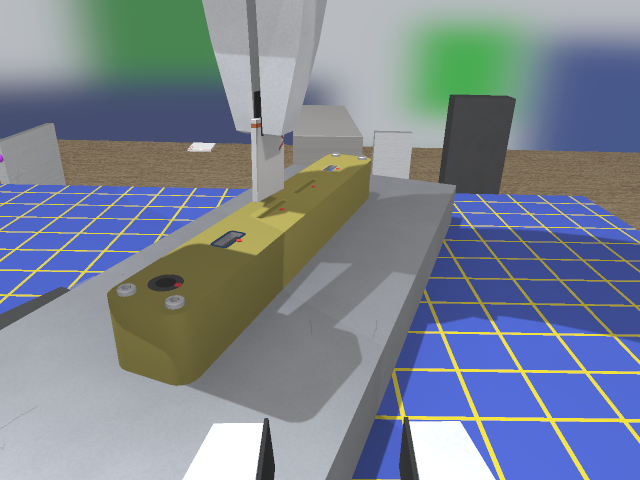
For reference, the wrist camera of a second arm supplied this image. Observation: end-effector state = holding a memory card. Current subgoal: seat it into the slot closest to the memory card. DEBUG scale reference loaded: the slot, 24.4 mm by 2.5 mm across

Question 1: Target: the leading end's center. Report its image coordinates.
(269, 195)
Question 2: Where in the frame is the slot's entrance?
(272, 208)
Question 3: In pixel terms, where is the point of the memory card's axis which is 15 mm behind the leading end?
(268, 159)
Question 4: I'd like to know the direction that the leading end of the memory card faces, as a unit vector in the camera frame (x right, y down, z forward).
[-0.03, 0.93, 0.36]
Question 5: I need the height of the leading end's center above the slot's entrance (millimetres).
6.2
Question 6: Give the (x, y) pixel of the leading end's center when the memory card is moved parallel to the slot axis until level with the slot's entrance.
(269, 209)
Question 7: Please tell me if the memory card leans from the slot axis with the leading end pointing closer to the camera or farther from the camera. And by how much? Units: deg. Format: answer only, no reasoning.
3° closer
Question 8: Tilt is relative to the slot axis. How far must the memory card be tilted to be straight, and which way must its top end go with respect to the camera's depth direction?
3 degrees, top end toward the camera
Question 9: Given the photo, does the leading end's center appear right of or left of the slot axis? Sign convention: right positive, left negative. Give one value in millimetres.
-1.3
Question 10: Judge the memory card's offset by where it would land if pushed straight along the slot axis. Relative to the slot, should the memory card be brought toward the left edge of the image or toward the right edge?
It should be brought toward the right edge.
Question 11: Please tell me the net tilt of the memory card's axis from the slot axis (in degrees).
3
